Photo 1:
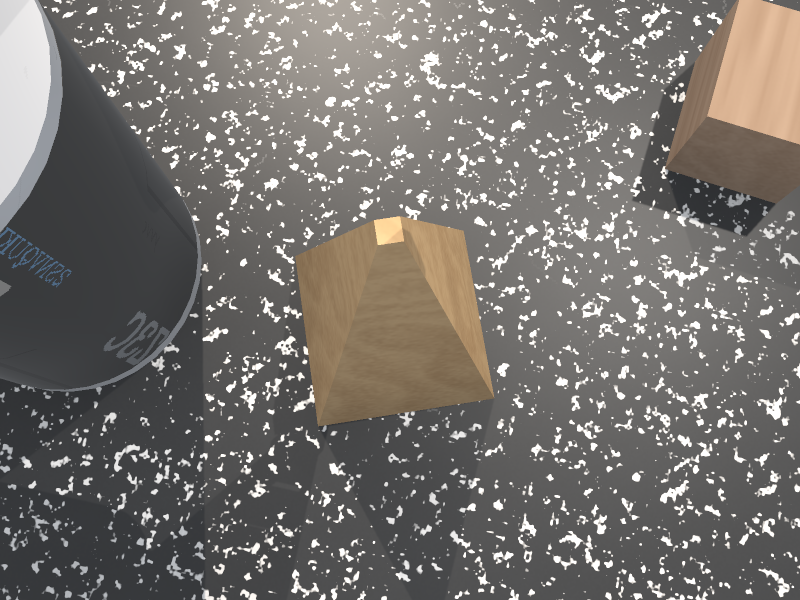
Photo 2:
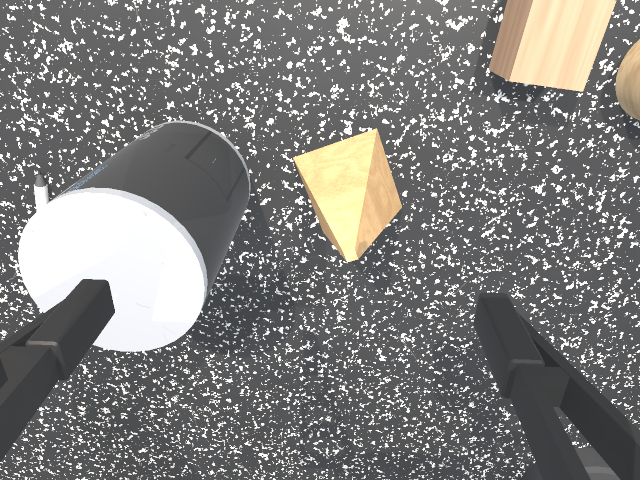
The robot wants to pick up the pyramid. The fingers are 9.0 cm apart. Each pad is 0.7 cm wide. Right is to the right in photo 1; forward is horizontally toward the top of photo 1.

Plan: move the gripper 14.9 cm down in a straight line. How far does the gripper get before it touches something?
About 8.9 cm
